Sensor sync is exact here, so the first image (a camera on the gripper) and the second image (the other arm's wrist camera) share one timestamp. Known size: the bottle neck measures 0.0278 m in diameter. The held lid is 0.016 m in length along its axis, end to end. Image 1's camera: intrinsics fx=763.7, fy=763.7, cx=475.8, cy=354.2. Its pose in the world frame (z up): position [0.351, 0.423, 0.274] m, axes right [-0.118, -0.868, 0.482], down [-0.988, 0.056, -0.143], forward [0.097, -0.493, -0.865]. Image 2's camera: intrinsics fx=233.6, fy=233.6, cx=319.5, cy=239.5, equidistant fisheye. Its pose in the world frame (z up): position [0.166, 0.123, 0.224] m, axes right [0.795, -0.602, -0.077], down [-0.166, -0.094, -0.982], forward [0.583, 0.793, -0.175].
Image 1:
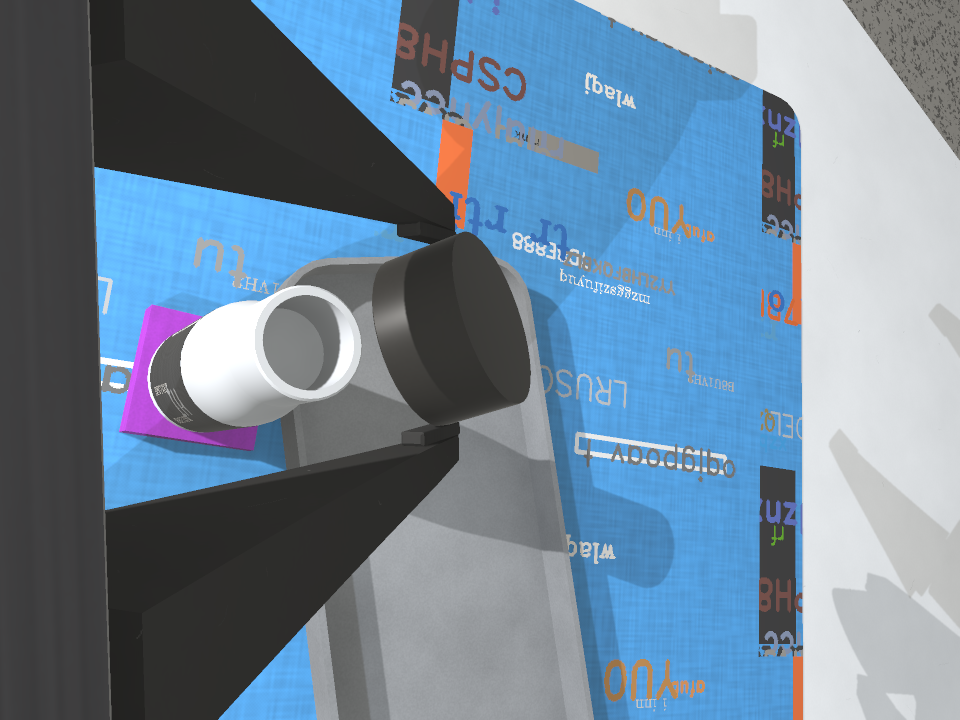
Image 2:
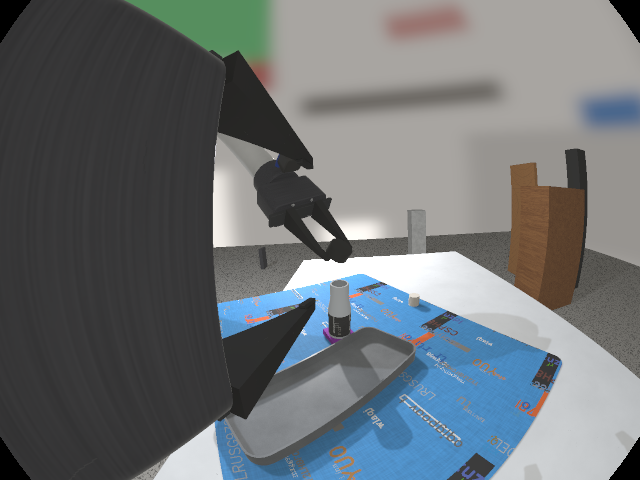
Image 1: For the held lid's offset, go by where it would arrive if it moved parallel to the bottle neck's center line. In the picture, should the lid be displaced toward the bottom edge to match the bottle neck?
No

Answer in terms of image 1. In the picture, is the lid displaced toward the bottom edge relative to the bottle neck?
Yes

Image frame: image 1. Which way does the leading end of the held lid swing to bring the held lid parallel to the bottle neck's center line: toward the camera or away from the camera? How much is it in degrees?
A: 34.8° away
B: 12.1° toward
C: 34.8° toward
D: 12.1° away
A

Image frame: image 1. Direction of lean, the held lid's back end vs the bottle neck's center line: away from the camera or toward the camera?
away

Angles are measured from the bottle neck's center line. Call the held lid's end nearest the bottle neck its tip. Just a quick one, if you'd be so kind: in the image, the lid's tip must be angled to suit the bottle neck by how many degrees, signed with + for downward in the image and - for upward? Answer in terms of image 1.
-2.2°

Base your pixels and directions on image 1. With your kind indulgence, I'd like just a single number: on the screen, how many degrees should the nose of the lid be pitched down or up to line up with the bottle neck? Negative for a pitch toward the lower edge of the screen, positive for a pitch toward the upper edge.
+2.2°

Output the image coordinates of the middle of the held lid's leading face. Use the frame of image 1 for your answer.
(418, 342)

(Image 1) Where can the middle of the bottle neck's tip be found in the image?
(310, 342)

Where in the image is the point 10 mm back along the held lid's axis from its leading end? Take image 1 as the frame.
(466, 326)

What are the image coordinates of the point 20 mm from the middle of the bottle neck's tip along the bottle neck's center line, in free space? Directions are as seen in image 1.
(346, 330)

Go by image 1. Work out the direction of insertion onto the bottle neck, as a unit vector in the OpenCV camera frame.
[-0.57, 0.12, 0.82]

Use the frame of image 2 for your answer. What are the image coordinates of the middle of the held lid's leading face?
(336, 254)

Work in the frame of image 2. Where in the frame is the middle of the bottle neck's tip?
(339, 283)

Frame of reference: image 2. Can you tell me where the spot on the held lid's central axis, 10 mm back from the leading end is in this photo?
(339, 249)

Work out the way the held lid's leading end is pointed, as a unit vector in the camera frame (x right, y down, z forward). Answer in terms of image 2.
[-0.43, 0.72, 0.54]

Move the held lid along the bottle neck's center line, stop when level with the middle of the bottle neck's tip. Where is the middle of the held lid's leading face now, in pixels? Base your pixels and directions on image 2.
(336, 285)

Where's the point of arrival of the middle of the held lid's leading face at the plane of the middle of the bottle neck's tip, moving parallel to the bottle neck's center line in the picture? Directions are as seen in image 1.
(319, 369)
